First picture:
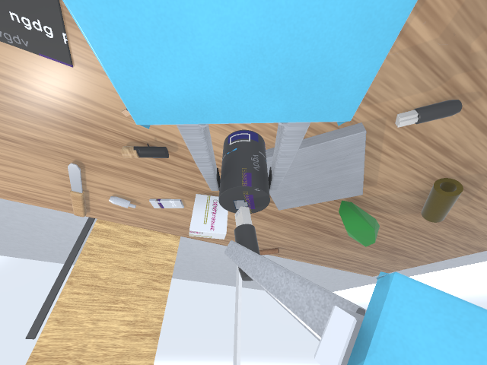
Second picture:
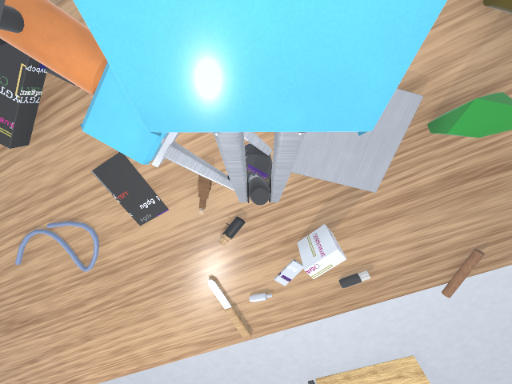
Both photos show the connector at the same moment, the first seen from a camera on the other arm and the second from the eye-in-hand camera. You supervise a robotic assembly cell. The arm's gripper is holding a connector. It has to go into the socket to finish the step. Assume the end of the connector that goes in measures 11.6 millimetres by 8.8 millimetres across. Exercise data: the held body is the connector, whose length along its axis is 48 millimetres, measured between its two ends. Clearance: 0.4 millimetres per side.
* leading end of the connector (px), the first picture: [241, 210]
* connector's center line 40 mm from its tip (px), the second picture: [259, 193]
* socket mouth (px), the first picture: [239, 204]

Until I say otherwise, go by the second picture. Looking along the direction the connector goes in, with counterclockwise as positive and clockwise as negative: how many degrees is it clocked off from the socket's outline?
-32°

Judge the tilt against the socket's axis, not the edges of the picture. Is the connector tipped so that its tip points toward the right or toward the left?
Its tip points toward the left.

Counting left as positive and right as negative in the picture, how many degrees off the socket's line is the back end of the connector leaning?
-3°
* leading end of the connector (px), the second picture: [256, 181]

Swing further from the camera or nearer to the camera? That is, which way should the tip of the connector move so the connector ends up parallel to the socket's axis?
nearer

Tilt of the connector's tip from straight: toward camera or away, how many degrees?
Away, 7°
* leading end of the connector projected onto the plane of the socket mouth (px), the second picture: [256, 180]
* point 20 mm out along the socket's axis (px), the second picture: [254, 188]
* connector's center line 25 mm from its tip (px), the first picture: [246, 242]
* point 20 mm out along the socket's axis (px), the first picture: [239, 228]
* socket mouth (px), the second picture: [254, 180]
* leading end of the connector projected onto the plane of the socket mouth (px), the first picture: [241, 205]

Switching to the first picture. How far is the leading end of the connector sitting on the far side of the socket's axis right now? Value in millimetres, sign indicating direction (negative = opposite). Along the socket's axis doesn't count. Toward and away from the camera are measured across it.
0.7
